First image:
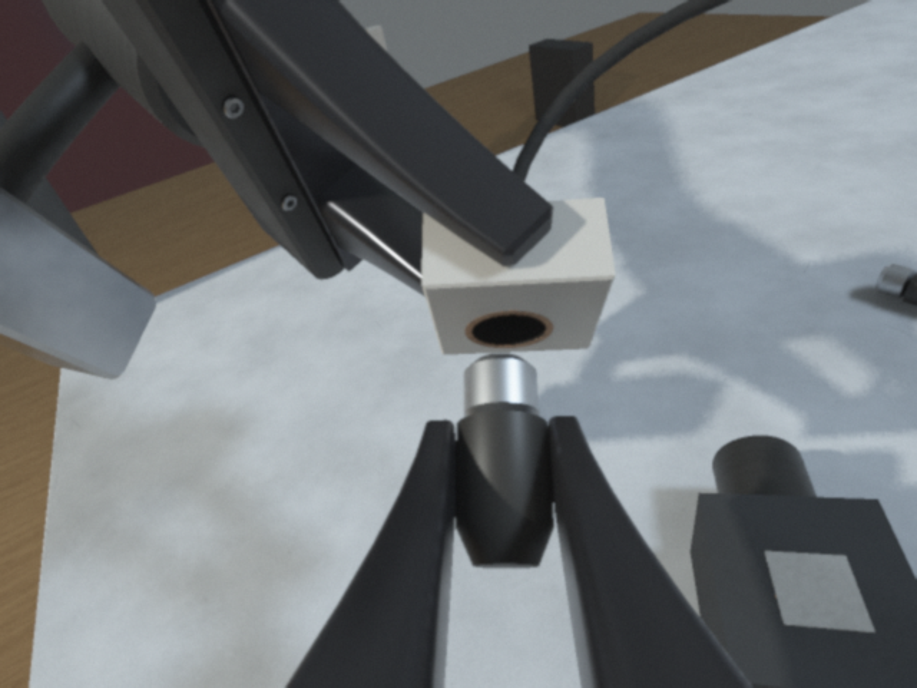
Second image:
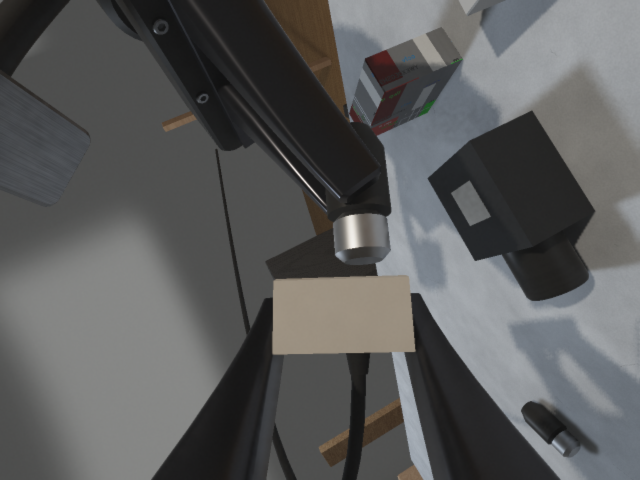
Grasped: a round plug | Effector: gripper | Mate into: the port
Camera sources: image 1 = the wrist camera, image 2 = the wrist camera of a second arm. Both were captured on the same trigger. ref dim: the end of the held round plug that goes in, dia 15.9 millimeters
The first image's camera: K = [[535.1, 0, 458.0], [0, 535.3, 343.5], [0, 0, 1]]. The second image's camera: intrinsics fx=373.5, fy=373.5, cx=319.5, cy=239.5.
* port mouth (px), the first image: (508, 330)
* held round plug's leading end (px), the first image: (499, 363)
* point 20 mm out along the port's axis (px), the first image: (513, 419)
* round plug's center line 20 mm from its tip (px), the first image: (502, 454)
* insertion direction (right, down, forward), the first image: [-0.01, -0.92, 0.40]
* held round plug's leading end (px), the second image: (363, 261)
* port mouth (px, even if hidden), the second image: (355, 285)
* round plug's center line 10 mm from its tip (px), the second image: (360, 227)
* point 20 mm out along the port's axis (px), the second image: (352, 219)
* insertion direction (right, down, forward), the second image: [0.02, 0.96, -0.26]
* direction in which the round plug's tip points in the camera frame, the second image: [0.06, 0.97, -0.25]
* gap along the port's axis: 6.6 mm
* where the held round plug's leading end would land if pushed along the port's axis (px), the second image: (364, 284)
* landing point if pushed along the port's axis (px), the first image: (498, 336)
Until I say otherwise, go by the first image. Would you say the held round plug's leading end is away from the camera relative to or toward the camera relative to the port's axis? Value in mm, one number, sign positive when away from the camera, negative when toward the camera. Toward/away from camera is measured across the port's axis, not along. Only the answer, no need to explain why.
+2.7
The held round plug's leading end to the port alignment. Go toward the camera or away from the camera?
toward
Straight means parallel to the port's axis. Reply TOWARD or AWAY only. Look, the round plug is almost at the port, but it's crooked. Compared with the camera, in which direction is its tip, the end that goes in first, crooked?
AWAY
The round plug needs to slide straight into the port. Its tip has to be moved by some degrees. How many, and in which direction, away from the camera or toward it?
2 degrees, toward the camera.
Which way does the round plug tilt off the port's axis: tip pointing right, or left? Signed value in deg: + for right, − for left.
+1
